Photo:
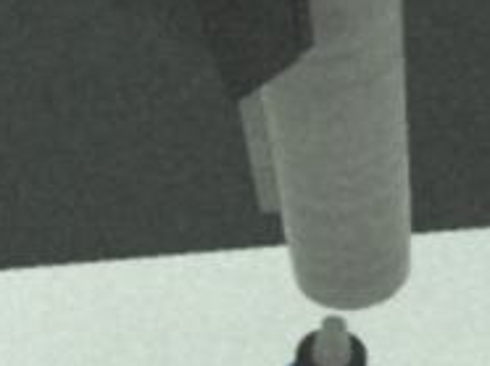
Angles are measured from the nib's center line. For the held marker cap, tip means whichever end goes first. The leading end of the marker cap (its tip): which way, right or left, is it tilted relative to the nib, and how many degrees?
Right, 8°
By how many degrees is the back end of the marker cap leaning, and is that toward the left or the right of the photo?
8°, toward the left.
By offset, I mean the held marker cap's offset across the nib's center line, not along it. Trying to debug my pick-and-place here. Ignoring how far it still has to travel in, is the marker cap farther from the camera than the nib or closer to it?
Farther
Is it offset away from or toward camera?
Away
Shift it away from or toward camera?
Toward
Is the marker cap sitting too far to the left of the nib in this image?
No
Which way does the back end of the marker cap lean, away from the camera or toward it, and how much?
Toward the camera, 5 degrees.
